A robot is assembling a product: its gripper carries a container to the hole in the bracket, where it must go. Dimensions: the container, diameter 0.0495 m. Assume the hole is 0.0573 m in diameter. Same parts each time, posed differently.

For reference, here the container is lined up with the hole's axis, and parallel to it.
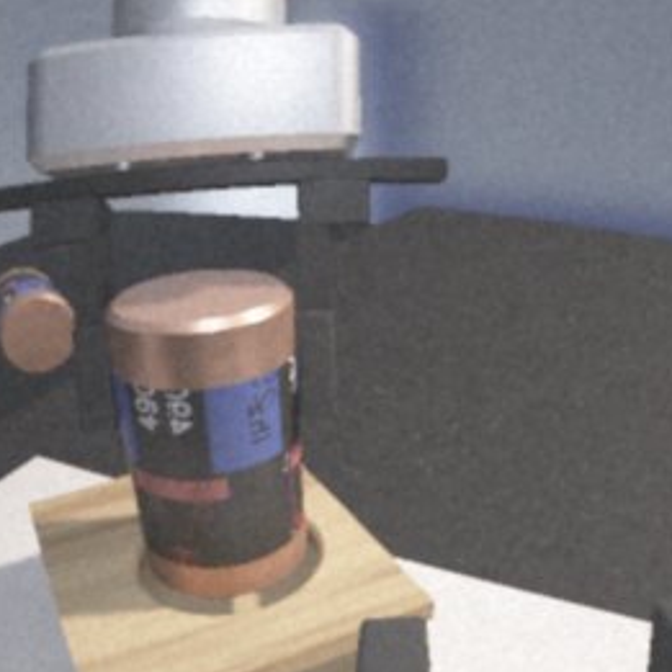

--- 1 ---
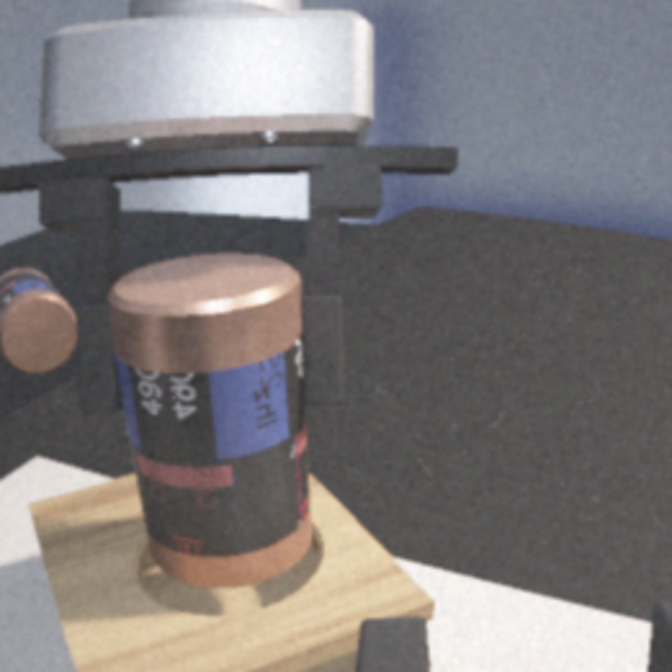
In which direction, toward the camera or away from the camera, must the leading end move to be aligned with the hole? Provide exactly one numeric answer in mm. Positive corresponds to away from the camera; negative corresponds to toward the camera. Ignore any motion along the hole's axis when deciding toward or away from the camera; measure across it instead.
+2
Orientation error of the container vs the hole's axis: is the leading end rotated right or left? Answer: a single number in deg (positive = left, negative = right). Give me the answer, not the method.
0
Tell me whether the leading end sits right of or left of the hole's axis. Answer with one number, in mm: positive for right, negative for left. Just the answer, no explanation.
+2
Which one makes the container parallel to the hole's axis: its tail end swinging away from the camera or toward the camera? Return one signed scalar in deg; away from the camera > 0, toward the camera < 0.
0
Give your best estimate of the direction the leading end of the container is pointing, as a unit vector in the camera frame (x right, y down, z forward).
[-0.02, 0.85, 0.52]
